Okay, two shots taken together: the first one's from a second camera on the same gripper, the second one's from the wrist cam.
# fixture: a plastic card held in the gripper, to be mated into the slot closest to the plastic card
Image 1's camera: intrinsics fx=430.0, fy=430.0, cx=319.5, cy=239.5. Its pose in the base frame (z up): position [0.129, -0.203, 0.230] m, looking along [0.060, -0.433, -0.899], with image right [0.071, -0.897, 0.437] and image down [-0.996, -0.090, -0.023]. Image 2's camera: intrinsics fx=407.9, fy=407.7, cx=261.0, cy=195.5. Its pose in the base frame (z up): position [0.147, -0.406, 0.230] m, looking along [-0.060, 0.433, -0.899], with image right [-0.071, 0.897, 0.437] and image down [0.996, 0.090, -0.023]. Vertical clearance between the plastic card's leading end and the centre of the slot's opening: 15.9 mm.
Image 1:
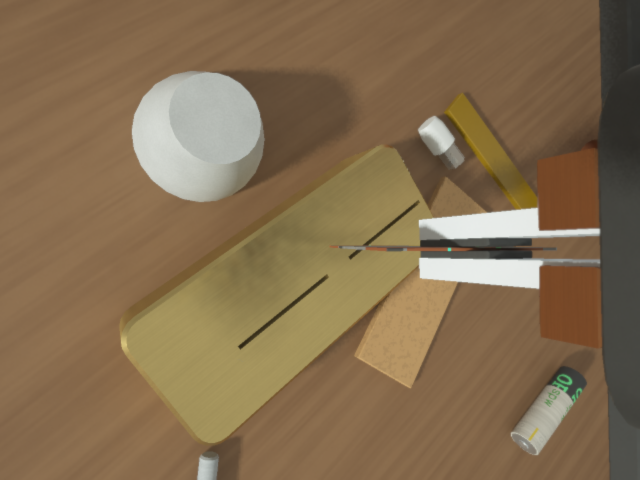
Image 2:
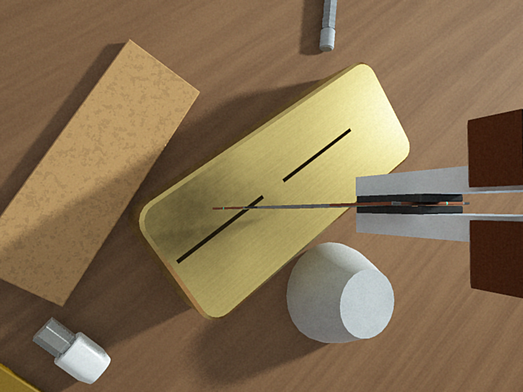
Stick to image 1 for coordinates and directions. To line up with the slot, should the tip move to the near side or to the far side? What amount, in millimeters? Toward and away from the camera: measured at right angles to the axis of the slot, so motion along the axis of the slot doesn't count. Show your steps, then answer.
Image 1: tip at [383, 246], slot at [385, 228]
Image 2: tip at [258, 208], slot at [222, 227]
Let g be the gap along the axis, d the offset away from image 1's camera, and s the offset downward in image 1
s ≈ 9.1 mm
In image 1 it looks -1.9 mm out along the axis: 0.57 g + 0.82 d - 0.03 s = -1.9
In image 2 it looks 15.9 mm out along the axis: 0.35 g - 0.92 d - 0.19 s = 15.9
Solving: g = 16.0 mm, d = -13.1 mm
=> far side, 13.1 mm

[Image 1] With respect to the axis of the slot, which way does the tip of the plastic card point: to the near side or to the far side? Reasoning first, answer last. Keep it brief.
If it were straight, the plastic card would be seen about 34° from end-on
It's seen about 18° from end-on
Its back end leans 34 - 18 = 16° to the near side, so its tip points to the far side
=> far side

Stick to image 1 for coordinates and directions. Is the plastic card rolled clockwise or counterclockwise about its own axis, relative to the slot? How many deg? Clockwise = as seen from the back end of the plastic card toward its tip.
clockwise, 35°

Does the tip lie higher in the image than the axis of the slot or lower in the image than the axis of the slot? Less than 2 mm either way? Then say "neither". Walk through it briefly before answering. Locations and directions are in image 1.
Tip at [383, 246], slot at [385, 228]
Gap along the axis ≈ 15.9 mm
Pushed straight in, it lands at [365, 246]
Its miss has a component of 17.1 px toward the bottom of the picture
Scale that way ≈ 1.89 px/mm
Offset = 17.1 / 1.89 = 9.0 mm
=> lower
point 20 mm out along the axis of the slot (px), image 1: [409, 226]
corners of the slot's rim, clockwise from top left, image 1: [348, 256], [418, 199], [419, 203], [350, 259]
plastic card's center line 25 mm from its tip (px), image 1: [401, 247]
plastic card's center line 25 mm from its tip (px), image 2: [297, 207]
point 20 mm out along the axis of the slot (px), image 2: [237, 229]
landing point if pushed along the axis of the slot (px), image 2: [245, 208]

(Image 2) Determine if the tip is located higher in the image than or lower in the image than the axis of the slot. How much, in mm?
higher, 10.7 mm

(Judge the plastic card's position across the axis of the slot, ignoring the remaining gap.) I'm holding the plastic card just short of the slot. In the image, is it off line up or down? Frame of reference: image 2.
up
